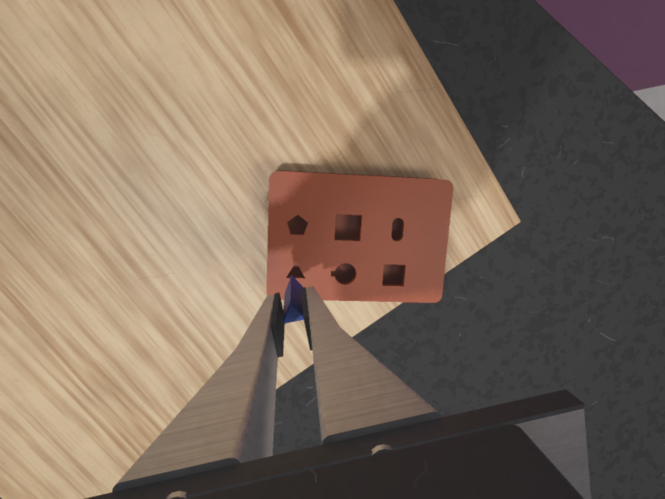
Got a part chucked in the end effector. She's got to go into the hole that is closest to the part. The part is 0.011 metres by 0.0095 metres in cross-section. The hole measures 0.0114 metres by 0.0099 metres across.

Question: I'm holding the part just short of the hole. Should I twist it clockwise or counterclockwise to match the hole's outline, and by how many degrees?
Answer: Clockwise, 13 degrees.
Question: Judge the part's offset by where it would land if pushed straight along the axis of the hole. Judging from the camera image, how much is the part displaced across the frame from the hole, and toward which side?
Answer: 1.1 mm toward the left
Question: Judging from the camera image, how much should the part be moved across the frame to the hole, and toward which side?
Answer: 1.1 mm toward the right
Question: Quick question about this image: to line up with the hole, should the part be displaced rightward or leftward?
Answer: It should be displaced rightward.
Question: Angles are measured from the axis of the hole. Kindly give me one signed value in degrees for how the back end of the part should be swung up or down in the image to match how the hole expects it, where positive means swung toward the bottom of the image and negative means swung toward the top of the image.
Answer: -4°
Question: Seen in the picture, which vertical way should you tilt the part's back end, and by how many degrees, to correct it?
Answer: Up, 4°
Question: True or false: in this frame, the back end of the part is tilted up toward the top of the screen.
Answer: False
